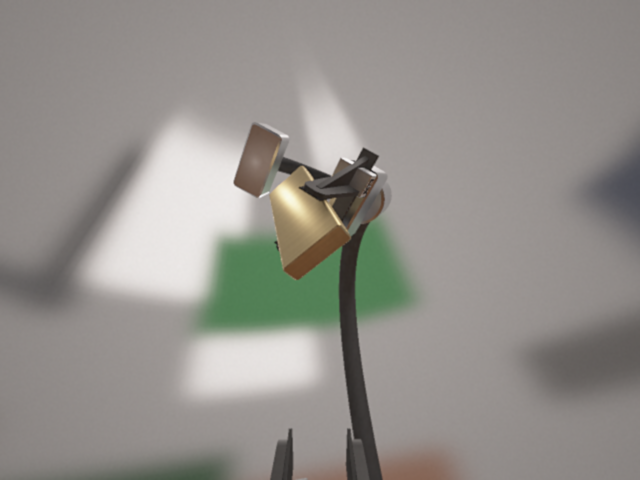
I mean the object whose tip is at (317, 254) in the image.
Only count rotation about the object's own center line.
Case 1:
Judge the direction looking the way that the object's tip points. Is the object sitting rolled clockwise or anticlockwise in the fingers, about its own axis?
Anticlockwise
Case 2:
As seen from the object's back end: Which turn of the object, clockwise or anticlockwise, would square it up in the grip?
Clockwise
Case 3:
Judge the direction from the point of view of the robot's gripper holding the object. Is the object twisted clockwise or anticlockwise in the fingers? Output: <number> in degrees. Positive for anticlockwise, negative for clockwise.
25
